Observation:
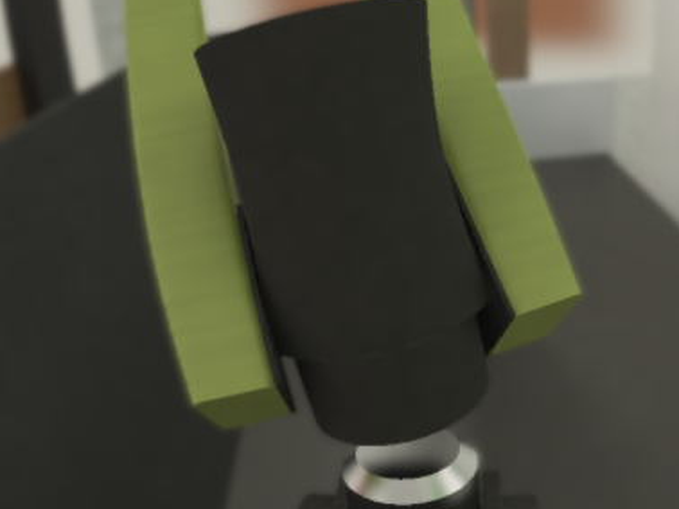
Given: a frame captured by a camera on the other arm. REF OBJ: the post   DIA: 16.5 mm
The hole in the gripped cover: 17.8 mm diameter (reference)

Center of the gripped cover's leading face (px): (401, 395)
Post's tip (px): (407, 449)
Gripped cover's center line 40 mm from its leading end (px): (312, 39)
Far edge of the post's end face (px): (404, 424)
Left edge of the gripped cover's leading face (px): (315, 413)
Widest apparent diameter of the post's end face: 104 px
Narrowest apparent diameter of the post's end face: 55 px
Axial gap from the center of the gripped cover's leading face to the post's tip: 8 mm
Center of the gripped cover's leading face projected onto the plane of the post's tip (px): (408, 450)

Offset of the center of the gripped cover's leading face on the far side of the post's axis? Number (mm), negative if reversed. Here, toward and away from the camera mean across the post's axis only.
0

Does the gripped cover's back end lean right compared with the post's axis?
No
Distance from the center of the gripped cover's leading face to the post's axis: 0 mm
